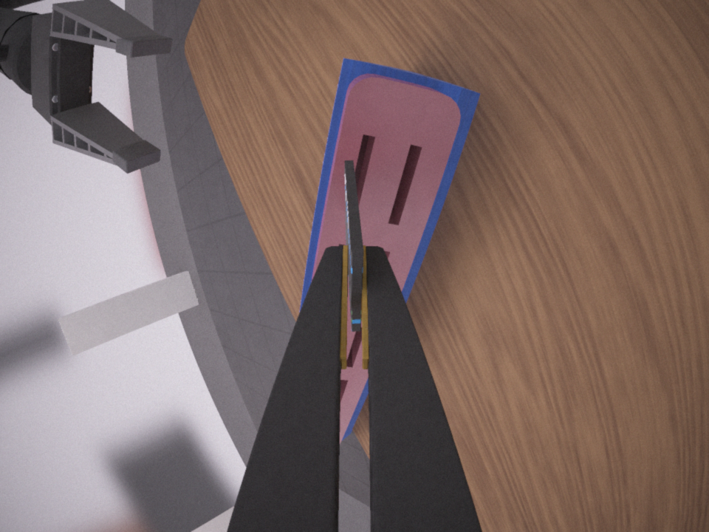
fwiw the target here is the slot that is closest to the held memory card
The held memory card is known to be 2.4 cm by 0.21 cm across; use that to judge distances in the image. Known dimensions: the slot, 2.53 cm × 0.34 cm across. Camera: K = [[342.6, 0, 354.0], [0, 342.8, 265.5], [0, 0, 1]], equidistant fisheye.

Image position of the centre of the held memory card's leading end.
(349, 200)
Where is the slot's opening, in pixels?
(359, 178)
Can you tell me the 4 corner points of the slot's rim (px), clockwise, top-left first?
(363, 134), (375, 136), (356, 218), (344, 216)
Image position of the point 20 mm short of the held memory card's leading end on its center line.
(353, 254)
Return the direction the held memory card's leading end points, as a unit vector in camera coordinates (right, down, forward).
[-0.06, -0.71, 0.70]
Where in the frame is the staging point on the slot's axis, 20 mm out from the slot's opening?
(363, 209)
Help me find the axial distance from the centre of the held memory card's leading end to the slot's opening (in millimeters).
9.3
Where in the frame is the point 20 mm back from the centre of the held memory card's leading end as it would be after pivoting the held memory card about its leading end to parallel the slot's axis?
(351, 241)
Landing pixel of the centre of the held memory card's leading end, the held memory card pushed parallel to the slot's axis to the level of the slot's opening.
(348, 186)
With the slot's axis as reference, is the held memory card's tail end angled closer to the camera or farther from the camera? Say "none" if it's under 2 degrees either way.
farther
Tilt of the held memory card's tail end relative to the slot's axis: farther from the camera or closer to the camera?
farther
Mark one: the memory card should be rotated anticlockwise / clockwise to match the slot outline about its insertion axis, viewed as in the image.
clockwise
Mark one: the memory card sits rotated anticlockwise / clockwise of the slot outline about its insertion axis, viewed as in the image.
anticlockwise
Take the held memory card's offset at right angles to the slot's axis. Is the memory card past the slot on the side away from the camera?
Yes
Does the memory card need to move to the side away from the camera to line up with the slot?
No
